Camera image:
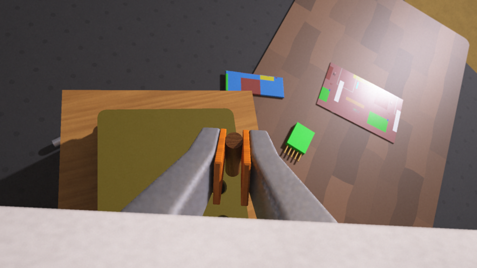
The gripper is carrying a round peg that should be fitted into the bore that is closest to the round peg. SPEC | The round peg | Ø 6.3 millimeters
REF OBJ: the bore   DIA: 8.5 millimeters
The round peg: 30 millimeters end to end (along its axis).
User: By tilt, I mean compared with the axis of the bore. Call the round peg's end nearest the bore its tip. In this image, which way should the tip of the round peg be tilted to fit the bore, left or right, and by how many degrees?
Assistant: Left, 13 degrees
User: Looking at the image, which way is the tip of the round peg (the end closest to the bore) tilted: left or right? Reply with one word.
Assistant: right
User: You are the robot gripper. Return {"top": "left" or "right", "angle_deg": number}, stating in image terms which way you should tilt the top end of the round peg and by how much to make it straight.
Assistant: {"top": "right", "angle_deg": 13}
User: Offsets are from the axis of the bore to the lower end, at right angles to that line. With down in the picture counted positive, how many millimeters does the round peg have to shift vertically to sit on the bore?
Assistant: -2.3 mm
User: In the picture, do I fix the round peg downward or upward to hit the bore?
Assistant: Fix it upward in the picture.
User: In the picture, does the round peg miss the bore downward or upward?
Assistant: It misses downward in the picture.
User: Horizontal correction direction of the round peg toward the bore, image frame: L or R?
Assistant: R
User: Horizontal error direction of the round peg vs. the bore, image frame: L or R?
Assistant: L
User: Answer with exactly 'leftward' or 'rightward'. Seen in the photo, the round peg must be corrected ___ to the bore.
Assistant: rightward
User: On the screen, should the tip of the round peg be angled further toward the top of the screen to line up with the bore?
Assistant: Yes
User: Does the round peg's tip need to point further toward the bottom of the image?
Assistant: No
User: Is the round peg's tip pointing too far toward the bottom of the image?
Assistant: Yes
